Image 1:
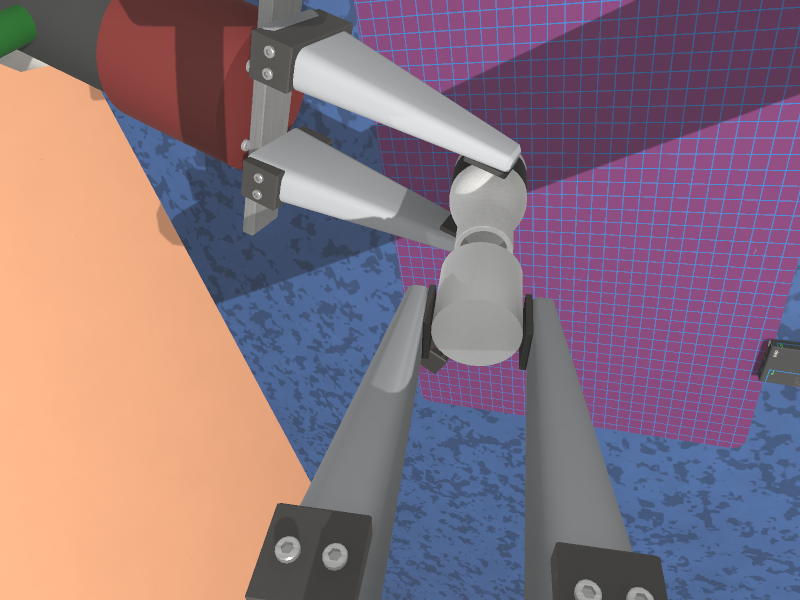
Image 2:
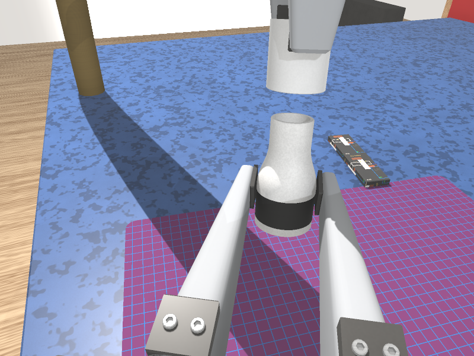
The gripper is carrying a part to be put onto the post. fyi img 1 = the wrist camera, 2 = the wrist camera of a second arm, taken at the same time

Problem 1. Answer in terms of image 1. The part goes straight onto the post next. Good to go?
Yes. It's lined up and straight, so guide it straight on.
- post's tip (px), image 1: (483, 251)
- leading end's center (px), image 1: (481, 275)
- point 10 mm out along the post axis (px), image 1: (481, 268)
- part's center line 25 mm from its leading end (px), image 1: (477, 327)
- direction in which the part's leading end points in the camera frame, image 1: [0.14, -0.63, 0.76]
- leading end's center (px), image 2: (295, 88)
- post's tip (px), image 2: (292, 117)
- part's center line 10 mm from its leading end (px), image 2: (297, 65)
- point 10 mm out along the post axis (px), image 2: (294, 96)
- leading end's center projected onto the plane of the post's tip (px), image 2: (292, 117)
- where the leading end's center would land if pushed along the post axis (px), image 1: (483, 251)
